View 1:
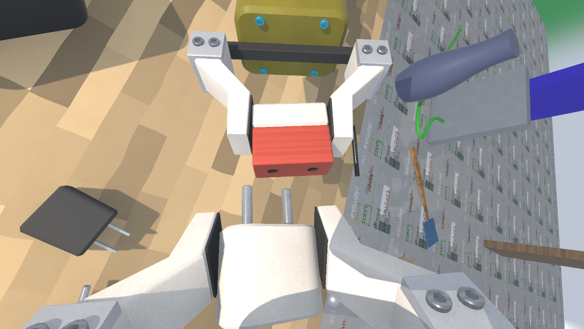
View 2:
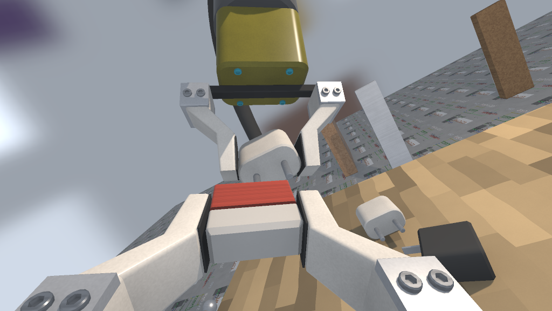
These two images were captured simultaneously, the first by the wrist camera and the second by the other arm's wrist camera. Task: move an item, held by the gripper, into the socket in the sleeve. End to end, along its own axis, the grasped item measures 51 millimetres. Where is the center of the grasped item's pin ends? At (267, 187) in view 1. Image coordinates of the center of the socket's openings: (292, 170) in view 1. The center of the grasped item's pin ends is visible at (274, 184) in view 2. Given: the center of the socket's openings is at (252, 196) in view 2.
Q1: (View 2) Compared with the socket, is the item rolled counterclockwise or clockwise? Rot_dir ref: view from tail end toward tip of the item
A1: Clockwise
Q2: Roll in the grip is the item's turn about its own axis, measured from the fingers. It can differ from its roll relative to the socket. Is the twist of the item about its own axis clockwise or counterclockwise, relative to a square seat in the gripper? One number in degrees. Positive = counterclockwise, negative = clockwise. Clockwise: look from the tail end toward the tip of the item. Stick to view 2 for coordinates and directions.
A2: -25
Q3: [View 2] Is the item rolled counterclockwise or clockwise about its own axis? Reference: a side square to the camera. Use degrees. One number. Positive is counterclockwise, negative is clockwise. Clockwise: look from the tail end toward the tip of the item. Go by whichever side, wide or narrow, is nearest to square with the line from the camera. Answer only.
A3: -12
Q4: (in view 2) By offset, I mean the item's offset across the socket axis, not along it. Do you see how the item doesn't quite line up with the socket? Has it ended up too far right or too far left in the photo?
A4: It's ended up too far right.
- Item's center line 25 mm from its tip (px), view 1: (269, 245)
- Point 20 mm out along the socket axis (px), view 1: (296, 212)
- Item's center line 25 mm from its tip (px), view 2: (269, 164)
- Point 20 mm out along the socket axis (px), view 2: (250, 178)
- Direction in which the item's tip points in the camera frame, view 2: [0.14, 0.39, -0.91]
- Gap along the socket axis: 8.5 mm
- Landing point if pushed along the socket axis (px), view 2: (276, 192)
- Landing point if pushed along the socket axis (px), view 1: (266, 170)
